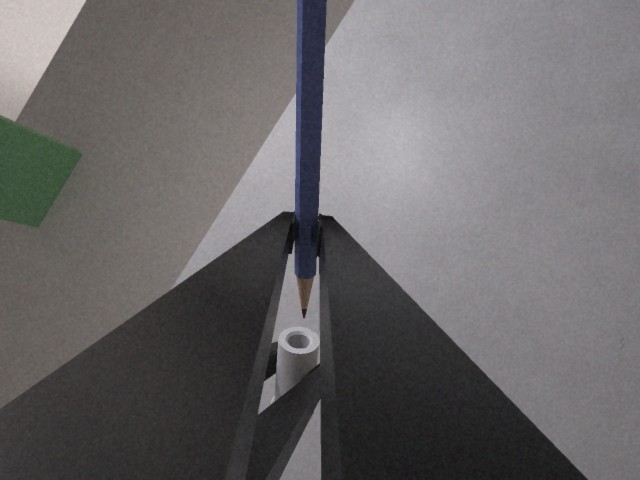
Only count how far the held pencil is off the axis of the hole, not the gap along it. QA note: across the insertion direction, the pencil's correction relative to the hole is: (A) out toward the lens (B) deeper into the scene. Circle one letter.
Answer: A
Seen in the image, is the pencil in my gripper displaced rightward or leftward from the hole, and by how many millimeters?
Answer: Rightward, 1 mm
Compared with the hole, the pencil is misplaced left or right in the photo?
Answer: Right
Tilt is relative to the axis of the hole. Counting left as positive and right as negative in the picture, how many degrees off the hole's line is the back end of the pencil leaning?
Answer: 4°
